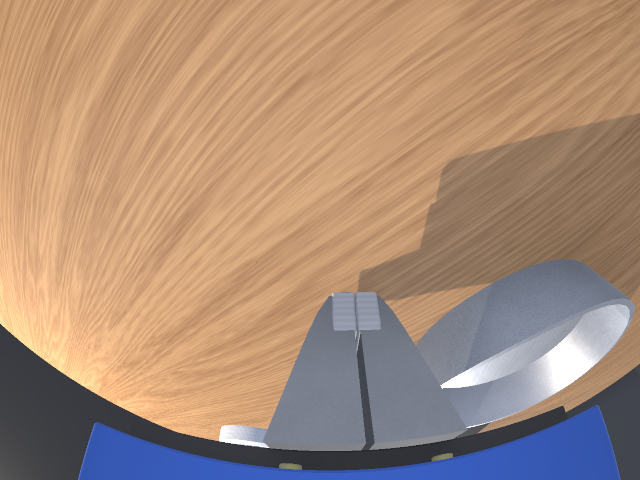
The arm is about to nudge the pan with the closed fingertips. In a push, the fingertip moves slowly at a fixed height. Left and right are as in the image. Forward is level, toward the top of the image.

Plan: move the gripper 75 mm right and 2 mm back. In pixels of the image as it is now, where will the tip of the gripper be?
(516, 302)

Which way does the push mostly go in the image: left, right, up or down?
right

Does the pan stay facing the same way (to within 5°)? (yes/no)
no

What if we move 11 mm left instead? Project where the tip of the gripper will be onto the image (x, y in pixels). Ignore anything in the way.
(323, 306)
